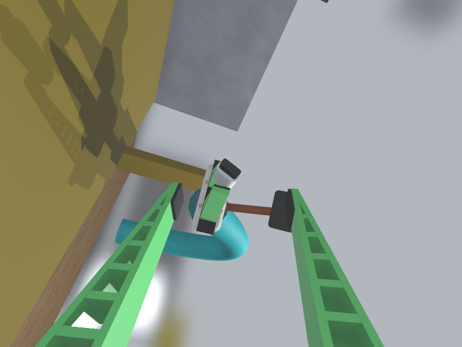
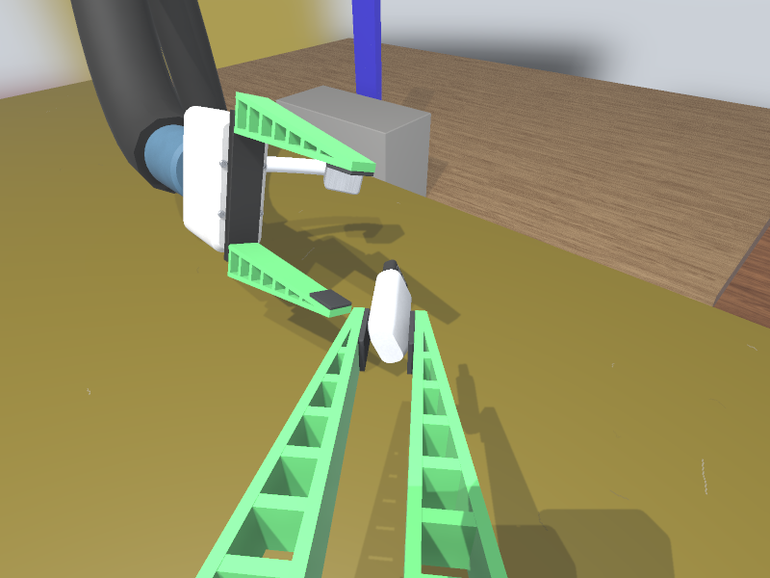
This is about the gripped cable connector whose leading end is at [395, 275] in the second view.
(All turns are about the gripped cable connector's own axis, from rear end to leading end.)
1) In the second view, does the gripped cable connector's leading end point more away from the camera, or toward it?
away
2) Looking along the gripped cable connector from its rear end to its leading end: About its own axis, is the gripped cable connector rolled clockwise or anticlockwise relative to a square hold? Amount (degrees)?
24 deg anticlockwise
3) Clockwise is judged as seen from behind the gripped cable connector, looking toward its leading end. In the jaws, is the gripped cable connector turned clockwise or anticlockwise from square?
anticlockwise
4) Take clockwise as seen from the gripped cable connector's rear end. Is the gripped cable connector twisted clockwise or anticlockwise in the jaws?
anticlockwise
